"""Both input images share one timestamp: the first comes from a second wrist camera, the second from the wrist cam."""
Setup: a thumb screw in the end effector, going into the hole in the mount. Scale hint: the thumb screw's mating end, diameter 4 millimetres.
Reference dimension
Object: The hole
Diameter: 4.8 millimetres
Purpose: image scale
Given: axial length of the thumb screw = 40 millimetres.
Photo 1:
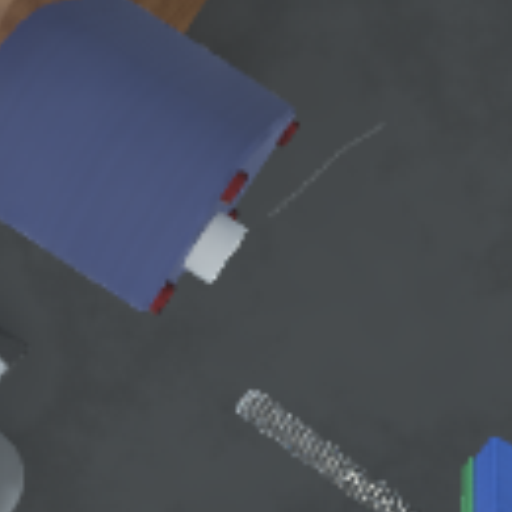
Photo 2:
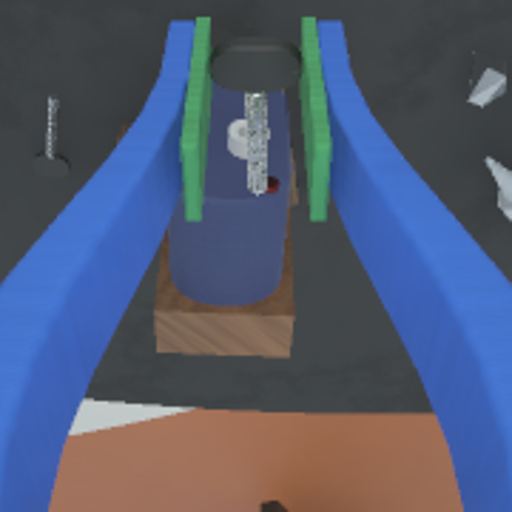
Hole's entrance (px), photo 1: (228, 256)
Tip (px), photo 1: (245, 399)
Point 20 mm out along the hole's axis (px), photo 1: (340, 331)
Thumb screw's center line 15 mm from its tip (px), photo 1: (344, 473)
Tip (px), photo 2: (257, 186)
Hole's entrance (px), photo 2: (248, 130)
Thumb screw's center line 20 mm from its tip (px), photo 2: (256, 122)
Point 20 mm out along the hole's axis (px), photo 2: (251, 59)
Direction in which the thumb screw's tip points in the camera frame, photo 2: [0.01, 0.70, 0.72]
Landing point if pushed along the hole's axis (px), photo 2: (255, 230)
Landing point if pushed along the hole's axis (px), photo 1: (162, 345)
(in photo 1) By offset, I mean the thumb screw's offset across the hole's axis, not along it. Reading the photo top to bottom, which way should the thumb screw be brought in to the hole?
Toward the top
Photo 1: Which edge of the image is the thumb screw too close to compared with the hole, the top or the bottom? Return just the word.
bottom
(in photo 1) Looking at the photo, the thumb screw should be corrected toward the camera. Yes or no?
No
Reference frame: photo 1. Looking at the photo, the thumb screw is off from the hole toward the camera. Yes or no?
Yes
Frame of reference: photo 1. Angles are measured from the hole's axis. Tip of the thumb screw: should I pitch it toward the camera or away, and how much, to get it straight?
Toward, 14.3°
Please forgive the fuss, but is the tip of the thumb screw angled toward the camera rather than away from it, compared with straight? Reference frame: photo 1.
No
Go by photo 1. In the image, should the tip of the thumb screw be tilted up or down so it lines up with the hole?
down
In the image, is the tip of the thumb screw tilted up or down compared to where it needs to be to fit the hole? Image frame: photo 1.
up
